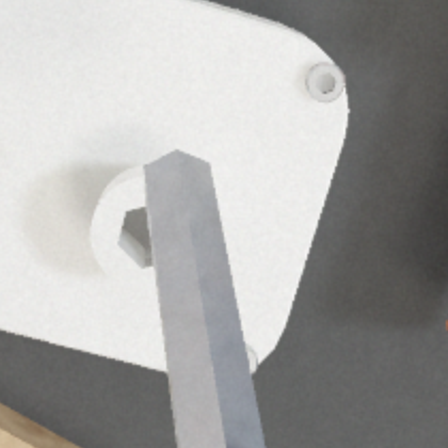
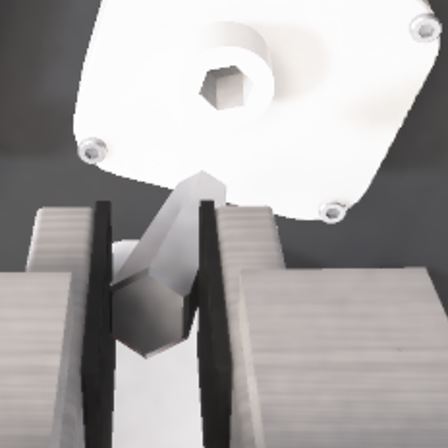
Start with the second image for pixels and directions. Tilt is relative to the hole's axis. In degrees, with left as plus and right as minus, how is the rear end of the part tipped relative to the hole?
+4°
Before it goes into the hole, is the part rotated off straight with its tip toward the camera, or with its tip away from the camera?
It's rotated with its tip away from the camera.
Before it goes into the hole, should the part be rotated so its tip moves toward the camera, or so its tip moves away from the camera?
It should be rotated so its tip moves toward the camera.
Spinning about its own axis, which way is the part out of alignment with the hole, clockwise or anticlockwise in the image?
It's out anticlockwise.
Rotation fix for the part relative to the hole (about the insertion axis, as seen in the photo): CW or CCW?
CW
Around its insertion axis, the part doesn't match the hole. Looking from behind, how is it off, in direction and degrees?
Counter-clockwise by 17°
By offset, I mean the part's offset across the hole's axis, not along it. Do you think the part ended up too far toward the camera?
No
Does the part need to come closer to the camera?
Yes.
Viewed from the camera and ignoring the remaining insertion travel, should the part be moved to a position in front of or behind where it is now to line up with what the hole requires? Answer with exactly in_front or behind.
in_front
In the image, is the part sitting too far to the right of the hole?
No
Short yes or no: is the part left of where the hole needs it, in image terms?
Yes
